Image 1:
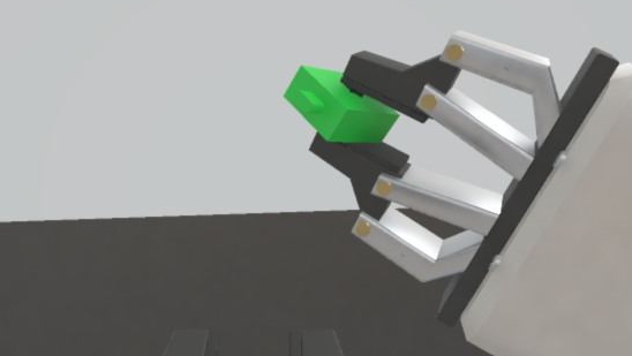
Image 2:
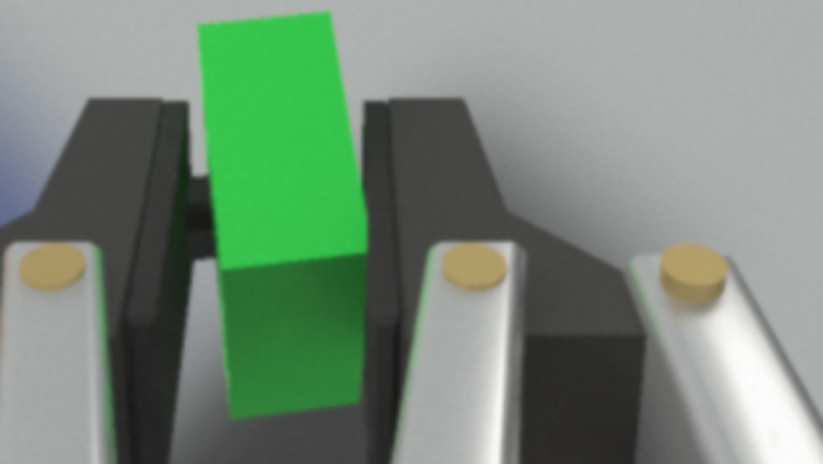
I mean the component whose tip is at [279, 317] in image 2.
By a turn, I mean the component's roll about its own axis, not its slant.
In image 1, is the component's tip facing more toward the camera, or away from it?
toward

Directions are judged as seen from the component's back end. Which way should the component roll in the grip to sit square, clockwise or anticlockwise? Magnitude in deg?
clockwise, 8.0°

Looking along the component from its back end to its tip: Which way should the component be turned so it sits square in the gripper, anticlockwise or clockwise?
clockwise
